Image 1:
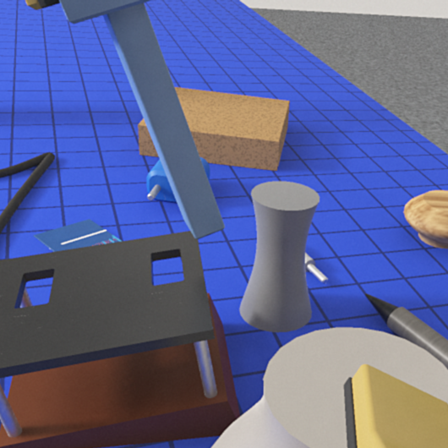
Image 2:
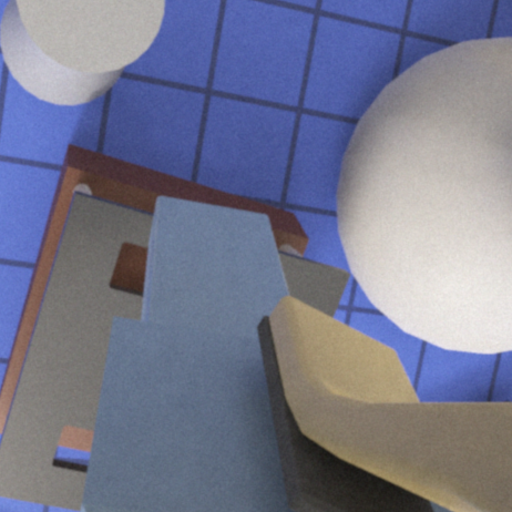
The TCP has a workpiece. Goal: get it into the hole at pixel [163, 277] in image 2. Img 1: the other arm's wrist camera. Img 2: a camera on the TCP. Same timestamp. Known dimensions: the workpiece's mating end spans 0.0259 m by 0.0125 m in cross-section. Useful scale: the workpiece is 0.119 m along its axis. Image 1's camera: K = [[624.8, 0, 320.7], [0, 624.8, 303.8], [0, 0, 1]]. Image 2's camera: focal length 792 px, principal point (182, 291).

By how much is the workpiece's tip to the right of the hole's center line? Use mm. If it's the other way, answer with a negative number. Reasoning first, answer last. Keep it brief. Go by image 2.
Tip at (208, 229), hole at (163, 277)
Gap along the axis ≈ 17.4 mm
Pushed straight in, it lands at (193, 212)
Its miss has a component of 30.0 px to the right
Scale that way ≈ 3.88 px/mm
Offset = 30.0 / 3.88 = 7.7 mm
Answer: 7.7
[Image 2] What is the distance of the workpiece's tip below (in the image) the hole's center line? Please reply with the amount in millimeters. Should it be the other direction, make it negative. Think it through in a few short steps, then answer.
Tip at (208, 229), hole at (163, 277)
Gap along the axis ≈ 17.4 mm
Pushed straight in, it lands at (193, 212)
Its miss has a component of 63.9 px toward the top of the picture
Scale that way ≈ 3.8 px/mm
Offset = 63.9 / 3.8 = 16.8 mm
Answer: -16.8
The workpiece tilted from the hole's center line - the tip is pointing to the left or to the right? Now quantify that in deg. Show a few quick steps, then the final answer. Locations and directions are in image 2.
Tip at (208, 229)
50 mm back along its center line: (216, 333)
If it were straight, that would be at (268, 298)
The difference has a component of 49.9 px to the left
At about 5.61 px/mm, that's 49.9 / 5.61 = 8.9 mm
Its tail end leans asin(8.9 / 50) = 10° that way, so its tip points to the right
Answer: right, 10 degrees
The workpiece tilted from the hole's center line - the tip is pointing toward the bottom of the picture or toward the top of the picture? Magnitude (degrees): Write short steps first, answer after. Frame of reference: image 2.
Tip at (208, 229)
50 mm back along its center line: (216, 333)
If it were straight, that would be at (268, 298)
The difference has a component of 34.2 px toward the bottom of the picture
At about 5.41 px/mm, that's 34.2 / 5.41 = 6.3 mm
Its tail end leans asin(6.3 / 50) = 7° that way, so its tip points toward the top of the picture
Answer: up, 7 degrees
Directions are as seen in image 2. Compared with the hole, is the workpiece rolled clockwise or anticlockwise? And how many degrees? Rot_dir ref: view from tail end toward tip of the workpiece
anticlockwise, 9 degrees
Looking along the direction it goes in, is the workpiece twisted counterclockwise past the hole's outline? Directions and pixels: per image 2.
Yes.
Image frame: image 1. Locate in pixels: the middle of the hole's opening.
(166, 266)
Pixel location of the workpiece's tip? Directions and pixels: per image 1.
(204, 225)
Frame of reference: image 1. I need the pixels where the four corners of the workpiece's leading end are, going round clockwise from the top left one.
(187, 221), (210, 212), (223, 229), (198, 239)
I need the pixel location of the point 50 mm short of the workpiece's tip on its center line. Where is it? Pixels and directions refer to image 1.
(158, 103)
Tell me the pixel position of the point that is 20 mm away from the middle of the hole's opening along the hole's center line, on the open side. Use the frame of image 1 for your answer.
(157, 224)
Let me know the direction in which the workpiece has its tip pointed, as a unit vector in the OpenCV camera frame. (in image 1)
[0.24, 0.83, 0.51]
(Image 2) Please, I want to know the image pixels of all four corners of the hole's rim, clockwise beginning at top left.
(122, 241), (218, 268), (202, 312), (108, 287)
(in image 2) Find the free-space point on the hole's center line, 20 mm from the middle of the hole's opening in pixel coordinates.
(177, 303)
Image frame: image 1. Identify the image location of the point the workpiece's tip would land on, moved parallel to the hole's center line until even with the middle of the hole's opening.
(211, 261)
